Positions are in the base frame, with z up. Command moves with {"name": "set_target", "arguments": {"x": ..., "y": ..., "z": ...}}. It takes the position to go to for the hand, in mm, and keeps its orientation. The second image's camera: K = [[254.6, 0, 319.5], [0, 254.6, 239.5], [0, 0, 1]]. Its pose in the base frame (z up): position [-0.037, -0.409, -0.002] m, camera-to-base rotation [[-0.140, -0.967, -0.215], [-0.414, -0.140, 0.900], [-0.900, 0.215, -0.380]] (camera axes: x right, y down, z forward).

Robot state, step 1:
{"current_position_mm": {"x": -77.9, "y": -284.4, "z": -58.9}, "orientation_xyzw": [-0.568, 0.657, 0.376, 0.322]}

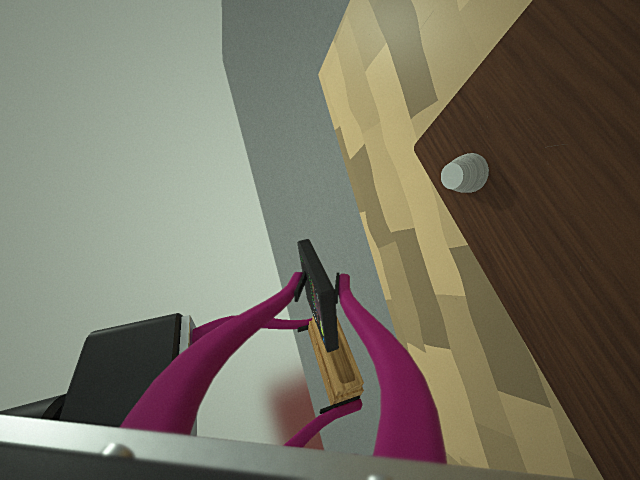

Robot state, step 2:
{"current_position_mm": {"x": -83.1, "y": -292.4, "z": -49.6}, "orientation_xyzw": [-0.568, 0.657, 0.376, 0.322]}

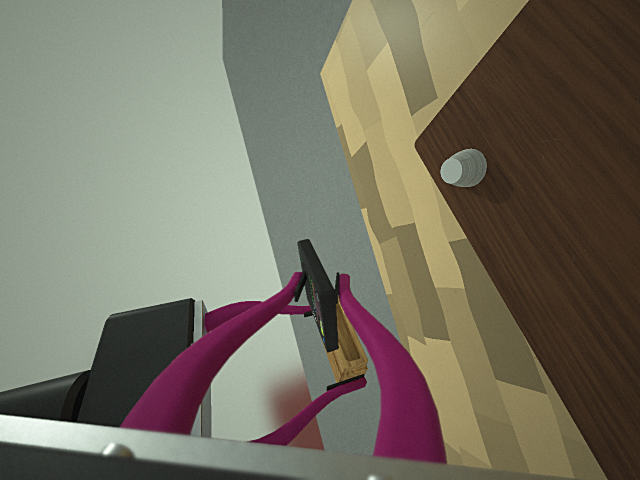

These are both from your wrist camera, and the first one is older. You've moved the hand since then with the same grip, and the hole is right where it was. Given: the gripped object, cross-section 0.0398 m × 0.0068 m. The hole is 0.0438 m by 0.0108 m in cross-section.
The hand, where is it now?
{"x": -83.1, "y": -292.4, "z": -49.6}
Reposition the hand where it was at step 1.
{"name": "set_target", "arguments": {"x": -77.9, "y": -284.4, "z": -58.9}}
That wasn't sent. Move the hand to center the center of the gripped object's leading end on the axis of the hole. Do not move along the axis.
{"name": "set_target", "arguments": {"x": -82.5, "y": -291.8, "z": -67.4}}
